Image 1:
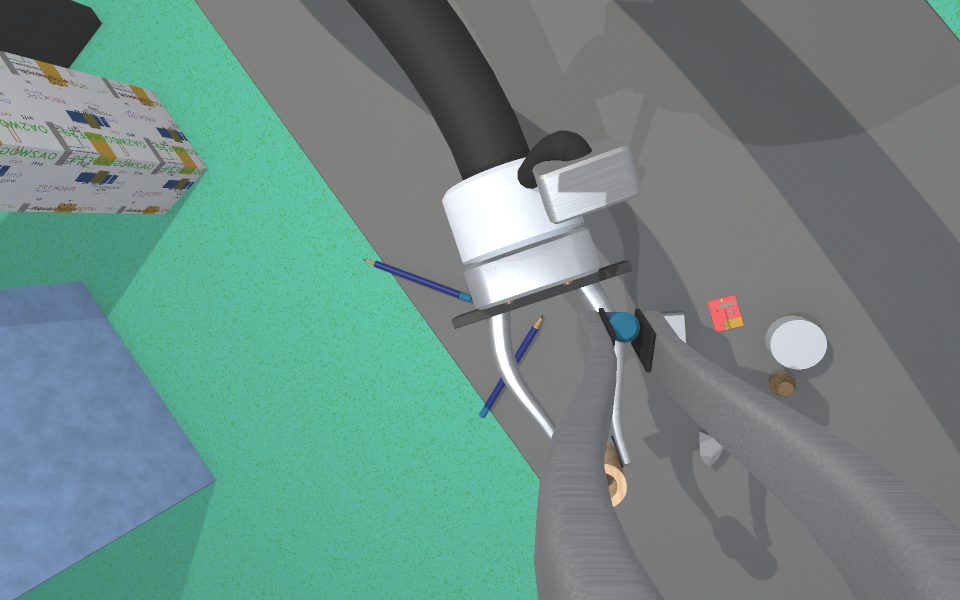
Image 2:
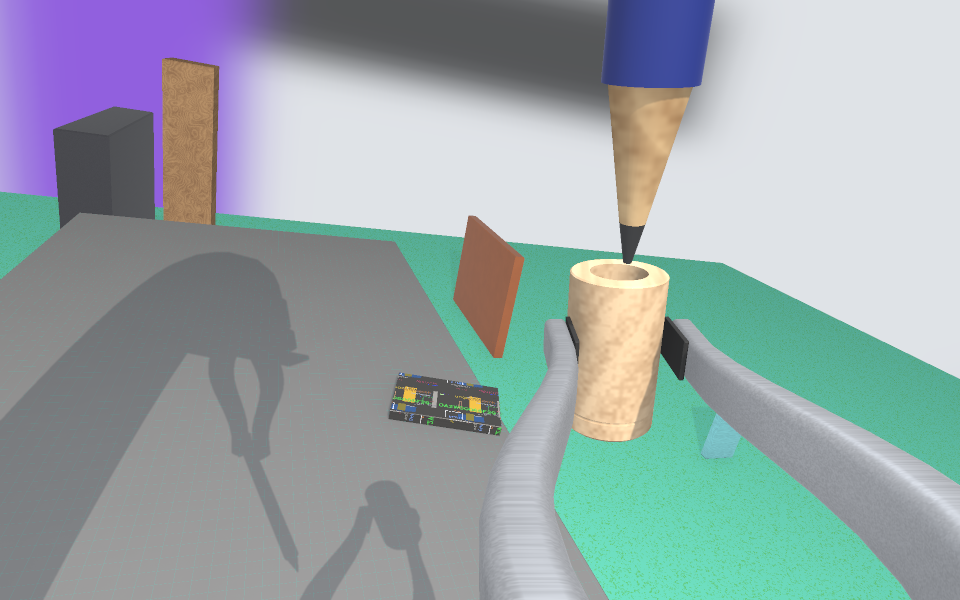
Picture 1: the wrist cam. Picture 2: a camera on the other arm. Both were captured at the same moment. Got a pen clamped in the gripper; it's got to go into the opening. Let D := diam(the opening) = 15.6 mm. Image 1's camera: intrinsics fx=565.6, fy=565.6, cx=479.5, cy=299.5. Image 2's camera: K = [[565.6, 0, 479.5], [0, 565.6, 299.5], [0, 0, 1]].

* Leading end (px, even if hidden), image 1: [596, 320]
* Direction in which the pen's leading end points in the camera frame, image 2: [0.00, 0.90, 0.44]
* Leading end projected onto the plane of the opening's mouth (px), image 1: [591, 313]
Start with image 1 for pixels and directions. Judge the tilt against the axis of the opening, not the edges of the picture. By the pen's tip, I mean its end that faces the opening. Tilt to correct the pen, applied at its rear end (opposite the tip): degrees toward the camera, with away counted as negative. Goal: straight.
-7°
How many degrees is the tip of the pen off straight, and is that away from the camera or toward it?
7°, away from the camera
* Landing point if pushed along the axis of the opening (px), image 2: [603, 519]
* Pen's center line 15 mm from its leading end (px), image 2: [648, 94]
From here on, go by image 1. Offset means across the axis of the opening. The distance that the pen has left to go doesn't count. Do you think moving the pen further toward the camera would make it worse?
Yes
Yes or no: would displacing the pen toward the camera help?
No
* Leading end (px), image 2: [627, 262]
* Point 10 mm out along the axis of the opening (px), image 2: [622, 235]
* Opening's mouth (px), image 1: [603, 486]
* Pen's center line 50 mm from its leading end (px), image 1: [602, 321]
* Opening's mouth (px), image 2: [619, 271]
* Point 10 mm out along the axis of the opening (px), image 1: [605, 494]
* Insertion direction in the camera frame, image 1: [0.12, -0.09, 0.99]
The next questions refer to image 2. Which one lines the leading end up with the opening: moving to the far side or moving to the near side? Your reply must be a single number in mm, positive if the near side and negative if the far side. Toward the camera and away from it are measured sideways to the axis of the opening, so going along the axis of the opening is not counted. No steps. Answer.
-98.1
